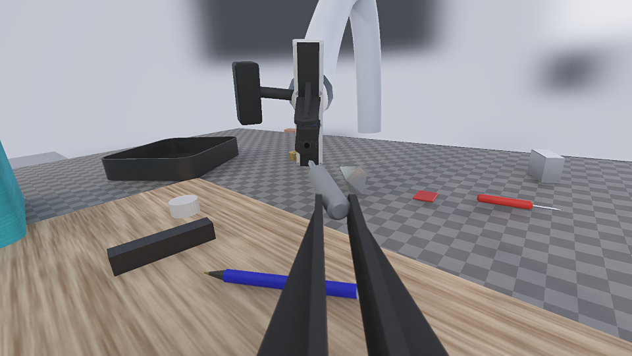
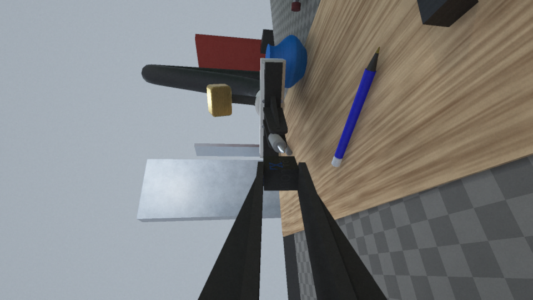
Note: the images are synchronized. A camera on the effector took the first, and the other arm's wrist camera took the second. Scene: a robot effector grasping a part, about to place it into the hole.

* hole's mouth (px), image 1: (306, 145)
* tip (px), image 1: (309, 160)
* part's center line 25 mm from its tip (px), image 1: (317, 173)
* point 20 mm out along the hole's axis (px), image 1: (305, 154)
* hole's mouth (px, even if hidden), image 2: (283, 164)
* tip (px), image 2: (284, 152)
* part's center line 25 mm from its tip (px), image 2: (279, 146)
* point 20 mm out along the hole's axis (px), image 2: (280, 151)
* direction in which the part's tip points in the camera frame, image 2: [0.07, 0.20, -0.98]
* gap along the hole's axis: 23.3 mm
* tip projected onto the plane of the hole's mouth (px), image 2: (288, 167)
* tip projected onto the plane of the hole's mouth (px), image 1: (310, 149)
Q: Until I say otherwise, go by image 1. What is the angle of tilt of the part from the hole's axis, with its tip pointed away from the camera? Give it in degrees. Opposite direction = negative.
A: 2.5
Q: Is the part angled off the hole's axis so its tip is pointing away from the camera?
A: yes
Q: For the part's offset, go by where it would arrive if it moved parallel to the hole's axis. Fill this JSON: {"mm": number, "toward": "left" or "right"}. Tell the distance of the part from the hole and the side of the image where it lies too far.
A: {"mm": 2.8, "toward": "right"}
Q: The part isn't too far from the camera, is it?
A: Yes, it is.
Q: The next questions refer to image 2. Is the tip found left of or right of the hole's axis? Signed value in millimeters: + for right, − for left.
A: 2.6
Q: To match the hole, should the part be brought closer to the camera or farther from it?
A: Closer
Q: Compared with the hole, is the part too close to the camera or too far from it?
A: Too far
